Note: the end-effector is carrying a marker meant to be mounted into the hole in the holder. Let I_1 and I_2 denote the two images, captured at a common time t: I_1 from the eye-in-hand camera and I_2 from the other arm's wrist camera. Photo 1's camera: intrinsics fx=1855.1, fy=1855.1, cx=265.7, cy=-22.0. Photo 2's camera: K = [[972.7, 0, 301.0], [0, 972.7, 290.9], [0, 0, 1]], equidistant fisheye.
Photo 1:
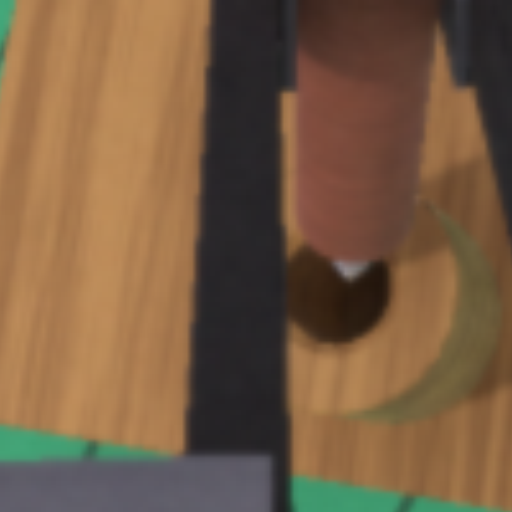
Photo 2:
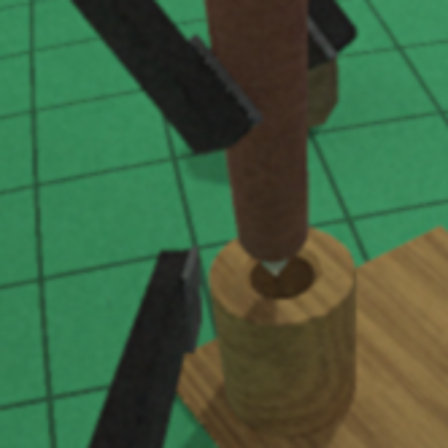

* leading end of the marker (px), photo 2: (275, 271)
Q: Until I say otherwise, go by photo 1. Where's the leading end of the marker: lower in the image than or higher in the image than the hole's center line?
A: higher
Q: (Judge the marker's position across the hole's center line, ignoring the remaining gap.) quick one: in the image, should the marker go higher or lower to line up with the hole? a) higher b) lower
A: b
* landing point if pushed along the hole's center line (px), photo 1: (355, 275)
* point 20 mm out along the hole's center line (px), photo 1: (293, 267)
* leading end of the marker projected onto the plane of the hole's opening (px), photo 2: (276, 280)
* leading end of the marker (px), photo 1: (350, 273)
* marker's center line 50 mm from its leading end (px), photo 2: (265, 135)
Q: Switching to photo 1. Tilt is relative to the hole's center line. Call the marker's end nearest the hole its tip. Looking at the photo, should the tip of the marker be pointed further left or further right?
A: It should be pointed further right.
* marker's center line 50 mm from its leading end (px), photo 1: (363, 64)
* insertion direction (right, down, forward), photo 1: [0.26, 0.25, 0.93]
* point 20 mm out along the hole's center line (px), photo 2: (276, 194)
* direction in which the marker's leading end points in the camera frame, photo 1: [0.01, 0.53, 0.85]
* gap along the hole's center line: 2.4 mm
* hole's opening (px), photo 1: (333, 285)
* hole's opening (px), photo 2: (282, 271)
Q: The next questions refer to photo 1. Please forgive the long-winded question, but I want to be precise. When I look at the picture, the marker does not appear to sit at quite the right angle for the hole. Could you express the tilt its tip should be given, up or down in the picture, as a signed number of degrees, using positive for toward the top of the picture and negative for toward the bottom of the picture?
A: +17°
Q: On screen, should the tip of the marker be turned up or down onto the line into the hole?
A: up
